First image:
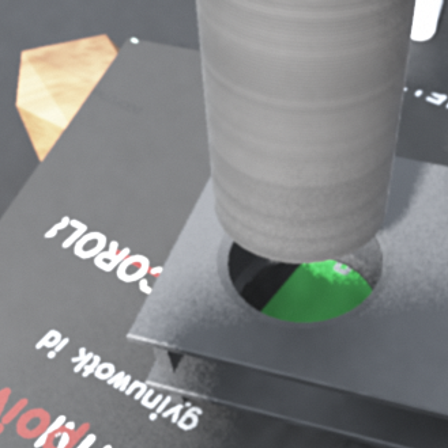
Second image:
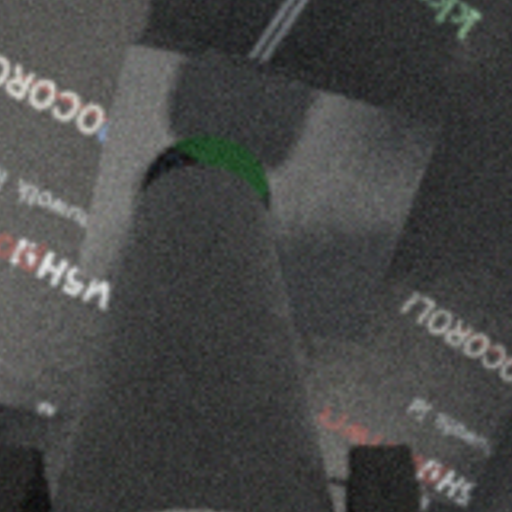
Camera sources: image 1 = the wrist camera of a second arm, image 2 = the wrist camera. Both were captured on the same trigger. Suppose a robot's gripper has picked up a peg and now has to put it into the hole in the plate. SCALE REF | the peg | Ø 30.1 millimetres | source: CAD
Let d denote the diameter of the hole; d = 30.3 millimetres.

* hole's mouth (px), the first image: x=305, y=256
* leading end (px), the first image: x=300, y=200
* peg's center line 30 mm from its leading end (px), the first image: x=305, y=46
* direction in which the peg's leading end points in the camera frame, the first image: [-0.05, 0.62, 0.78]
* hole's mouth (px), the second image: x=204, y=198
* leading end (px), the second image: x=199, y=232
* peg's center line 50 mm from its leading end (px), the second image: x=196, y=315
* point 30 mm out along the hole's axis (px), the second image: x=196, y=243
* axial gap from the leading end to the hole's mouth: 18 mm
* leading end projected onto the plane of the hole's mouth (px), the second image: x=203, y=207
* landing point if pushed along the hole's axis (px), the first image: x=303, y=264
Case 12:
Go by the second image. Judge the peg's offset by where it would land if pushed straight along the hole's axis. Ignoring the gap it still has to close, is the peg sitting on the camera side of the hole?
No
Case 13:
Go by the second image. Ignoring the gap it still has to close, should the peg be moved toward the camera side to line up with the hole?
Yes
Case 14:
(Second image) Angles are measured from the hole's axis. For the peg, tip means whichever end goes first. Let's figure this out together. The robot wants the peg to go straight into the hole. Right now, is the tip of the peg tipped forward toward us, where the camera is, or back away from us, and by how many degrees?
Back away from us, 4 degrees.
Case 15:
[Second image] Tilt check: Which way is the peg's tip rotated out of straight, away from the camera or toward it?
The tip is rotated 4° away from the camera.
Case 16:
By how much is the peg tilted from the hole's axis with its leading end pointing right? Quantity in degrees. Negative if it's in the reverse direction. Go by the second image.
-2
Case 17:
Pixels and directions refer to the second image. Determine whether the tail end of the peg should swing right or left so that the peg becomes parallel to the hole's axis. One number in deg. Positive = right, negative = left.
-2
